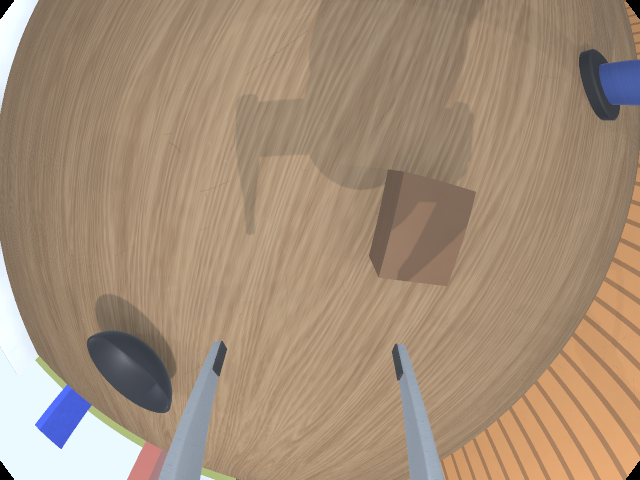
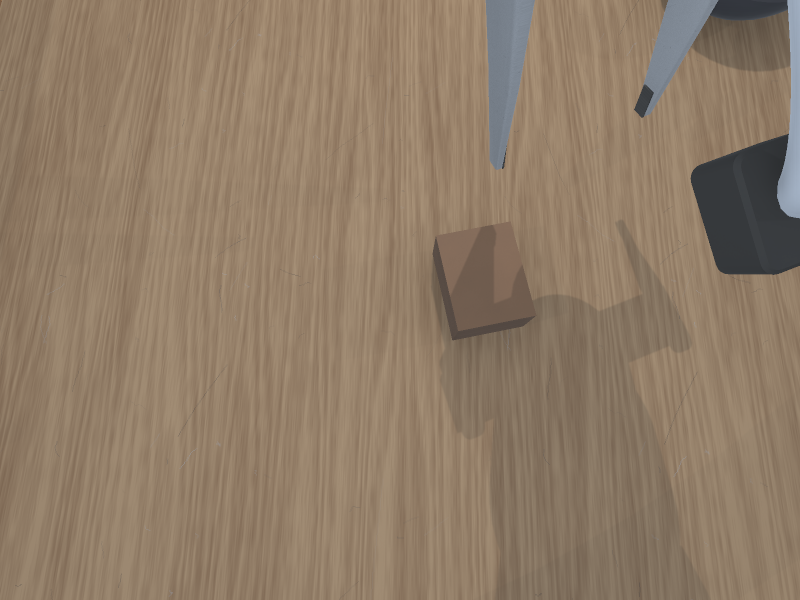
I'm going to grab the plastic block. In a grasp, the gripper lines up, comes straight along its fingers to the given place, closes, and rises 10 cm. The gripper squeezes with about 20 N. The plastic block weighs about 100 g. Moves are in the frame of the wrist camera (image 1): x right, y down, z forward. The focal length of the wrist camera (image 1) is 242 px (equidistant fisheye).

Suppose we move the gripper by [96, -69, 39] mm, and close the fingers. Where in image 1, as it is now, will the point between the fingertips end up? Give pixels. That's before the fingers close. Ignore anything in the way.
[446, 224]

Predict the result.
A finger hits the plastic block on the way in.

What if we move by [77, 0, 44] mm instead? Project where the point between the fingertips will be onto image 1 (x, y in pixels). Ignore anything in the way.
[416, 318]

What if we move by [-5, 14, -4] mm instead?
[298, 376]

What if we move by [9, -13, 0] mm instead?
[324, 328]
